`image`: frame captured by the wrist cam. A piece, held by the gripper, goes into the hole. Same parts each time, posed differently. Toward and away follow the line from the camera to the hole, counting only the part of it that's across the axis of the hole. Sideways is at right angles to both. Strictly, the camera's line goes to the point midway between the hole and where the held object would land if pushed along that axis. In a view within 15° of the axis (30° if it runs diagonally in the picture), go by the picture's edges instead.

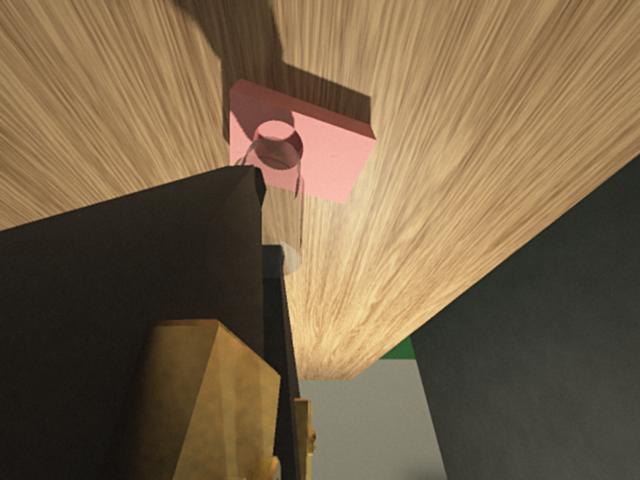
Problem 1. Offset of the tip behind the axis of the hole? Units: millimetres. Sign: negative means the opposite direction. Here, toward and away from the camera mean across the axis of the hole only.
0.0

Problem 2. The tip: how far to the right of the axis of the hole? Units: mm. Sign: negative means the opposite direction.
0.0

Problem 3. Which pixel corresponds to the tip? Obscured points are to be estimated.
(274, 162)

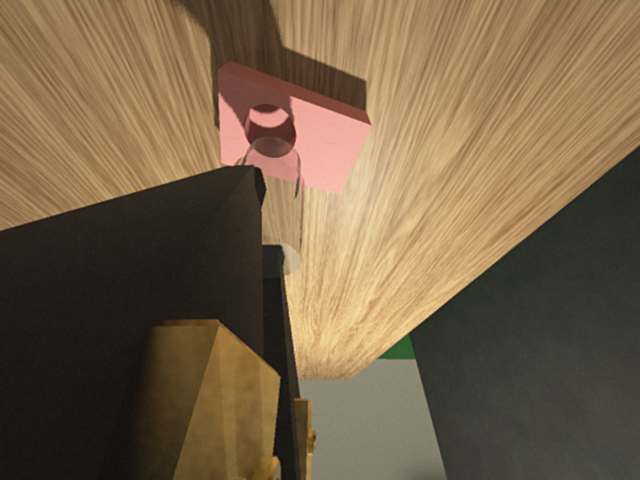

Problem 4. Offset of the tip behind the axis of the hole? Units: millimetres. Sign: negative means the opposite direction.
4.1

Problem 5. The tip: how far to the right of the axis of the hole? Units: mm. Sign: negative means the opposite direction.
5.3

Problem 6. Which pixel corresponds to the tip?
(274, 162)

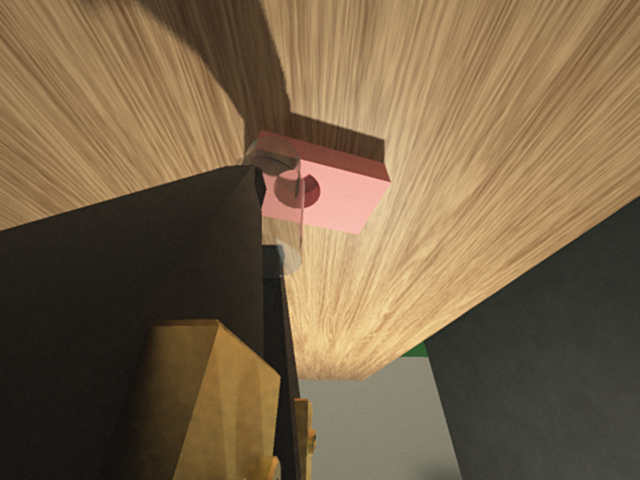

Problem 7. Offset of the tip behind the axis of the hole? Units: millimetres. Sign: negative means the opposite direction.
-14.3

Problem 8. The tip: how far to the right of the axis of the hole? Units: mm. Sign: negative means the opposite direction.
-12.8

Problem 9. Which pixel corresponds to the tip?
(274, 162)

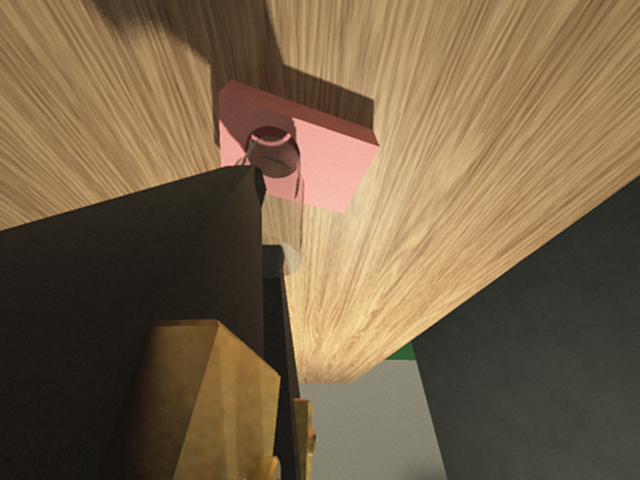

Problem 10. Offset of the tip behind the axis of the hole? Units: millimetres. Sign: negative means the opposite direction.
1.3

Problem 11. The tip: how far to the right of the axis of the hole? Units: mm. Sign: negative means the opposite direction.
1.4

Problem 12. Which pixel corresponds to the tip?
(274, 162)

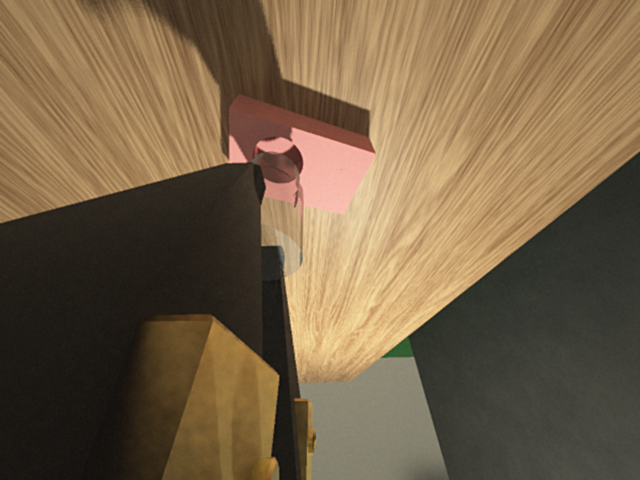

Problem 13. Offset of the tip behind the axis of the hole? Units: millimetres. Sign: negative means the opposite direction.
2.7

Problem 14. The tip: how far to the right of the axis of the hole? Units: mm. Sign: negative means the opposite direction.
-0.5

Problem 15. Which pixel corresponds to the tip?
(274, 177)
